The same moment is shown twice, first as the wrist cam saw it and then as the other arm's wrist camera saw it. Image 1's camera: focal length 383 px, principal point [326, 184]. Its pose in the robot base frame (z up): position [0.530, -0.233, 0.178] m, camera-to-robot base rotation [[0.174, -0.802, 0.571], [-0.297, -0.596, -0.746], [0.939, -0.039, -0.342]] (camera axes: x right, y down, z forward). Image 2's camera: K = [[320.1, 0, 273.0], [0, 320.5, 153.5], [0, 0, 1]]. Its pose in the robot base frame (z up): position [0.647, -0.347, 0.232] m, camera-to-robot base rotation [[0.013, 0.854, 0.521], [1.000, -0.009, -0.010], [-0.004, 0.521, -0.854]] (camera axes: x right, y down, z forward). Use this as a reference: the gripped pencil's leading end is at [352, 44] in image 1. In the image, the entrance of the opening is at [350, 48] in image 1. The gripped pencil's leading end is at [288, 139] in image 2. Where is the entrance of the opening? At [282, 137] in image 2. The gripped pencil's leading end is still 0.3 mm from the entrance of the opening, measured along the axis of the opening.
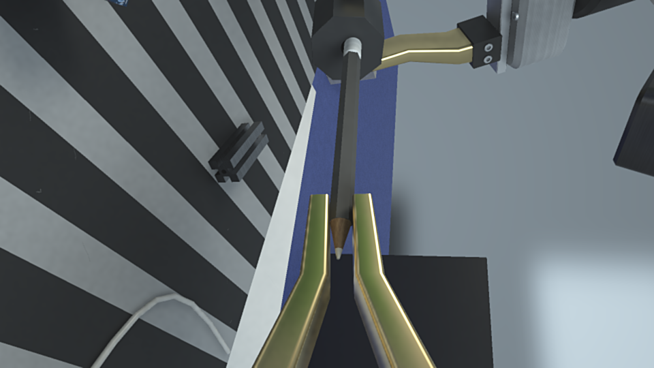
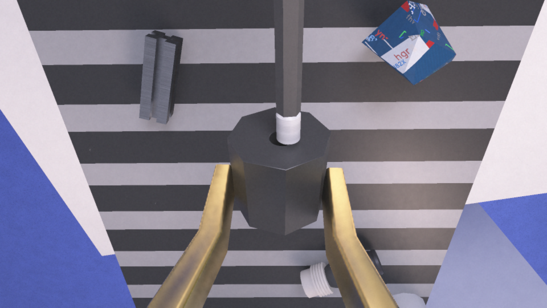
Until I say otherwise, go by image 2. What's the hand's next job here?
Swing the gripped pencil's rear end 3 deg closer to the camera, pivoting on its leading end. Move the gripped pencil 2.3 mm left and 1.9 mm farther from the camera. Then push it straight in.
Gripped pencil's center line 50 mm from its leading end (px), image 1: [348, 109]
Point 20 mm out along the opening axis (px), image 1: [350, 71]
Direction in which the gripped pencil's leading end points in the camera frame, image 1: [0.08, -0.80, 0.59]
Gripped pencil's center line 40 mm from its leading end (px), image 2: [288, 31]
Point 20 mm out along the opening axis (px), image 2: [282, 91]
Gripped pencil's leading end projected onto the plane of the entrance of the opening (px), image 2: [288, 140]
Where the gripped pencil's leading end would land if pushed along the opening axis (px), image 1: [352, 43]
